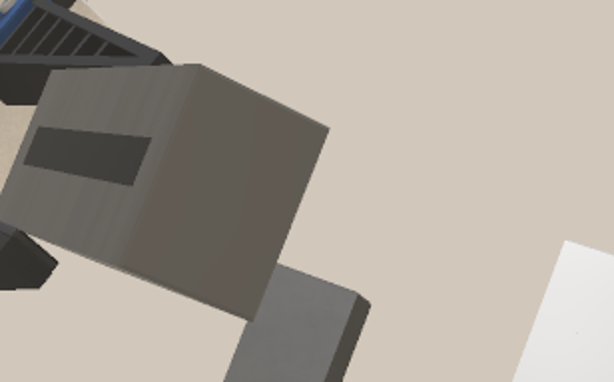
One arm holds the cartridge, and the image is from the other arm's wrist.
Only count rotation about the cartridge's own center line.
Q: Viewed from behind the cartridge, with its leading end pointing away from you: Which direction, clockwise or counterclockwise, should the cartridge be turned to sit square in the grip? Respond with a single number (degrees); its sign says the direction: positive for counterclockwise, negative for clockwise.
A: 17.4
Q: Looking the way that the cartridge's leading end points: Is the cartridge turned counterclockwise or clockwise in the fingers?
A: clockwise
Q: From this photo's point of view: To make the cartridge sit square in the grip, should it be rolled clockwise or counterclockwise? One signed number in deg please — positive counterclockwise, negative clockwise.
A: -17.4
